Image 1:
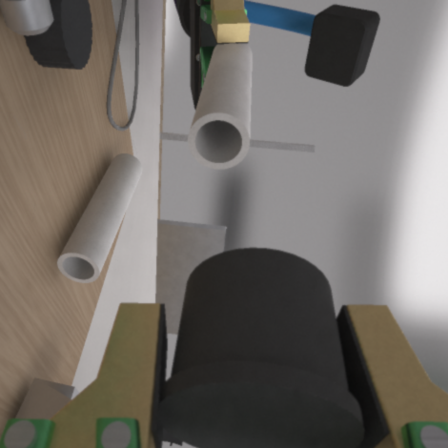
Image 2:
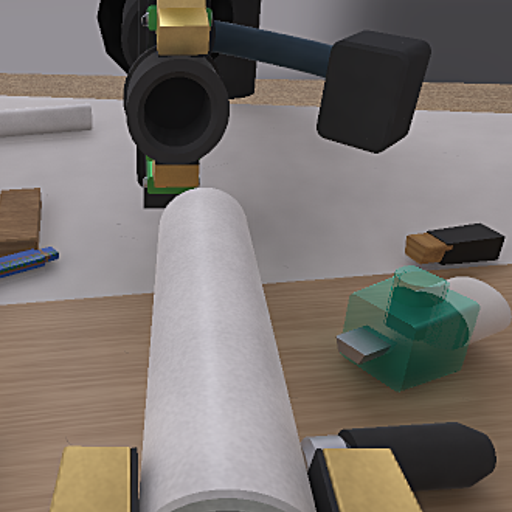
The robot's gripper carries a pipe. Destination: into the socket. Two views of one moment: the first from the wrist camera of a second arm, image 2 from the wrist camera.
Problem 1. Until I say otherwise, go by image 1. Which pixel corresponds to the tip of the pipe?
(218, 142)
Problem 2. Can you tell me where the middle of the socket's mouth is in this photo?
(256, 296)
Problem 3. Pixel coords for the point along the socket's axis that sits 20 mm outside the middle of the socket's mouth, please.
(256, 239)
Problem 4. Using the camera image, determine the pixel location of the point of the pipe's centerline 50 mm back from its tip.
(226, 92)
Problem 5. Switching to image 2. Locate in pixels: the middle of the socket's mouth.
(177, 114)
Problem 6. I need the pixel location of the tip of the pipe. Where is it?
(202, 229)
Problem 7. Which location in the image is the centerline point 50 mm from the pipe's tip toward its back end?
(210, 330)
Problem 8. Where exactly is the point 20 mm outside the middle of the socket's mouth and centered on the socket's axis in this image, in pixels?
(181, 129)
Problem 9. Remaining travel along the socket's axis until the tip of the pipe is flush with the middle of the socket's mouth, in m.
0.0651 m
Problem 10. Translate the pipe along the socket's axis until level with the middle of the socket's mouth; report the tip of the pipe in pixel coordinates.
(185, 156)
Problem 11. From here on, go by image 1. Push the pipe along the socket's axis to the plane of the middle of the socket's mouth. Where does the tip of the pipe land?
(197, 282)
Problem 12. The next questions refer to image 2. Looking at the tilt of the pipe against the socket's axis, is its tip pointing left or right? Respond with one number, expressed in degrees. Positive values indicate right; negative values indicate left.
3
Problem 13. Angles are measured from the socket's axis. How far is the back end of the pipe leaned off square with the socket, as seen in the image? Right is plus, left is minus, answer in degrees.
-3°
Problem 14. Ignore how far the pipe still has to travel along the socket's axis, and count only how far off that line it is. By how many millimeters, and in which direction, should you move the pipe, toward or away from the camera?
14.9 mm toward the camera
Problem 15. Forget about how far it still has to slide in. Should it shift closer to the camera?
Yes
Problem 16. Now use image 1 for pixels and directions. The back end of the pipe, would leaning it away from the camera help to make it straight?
No
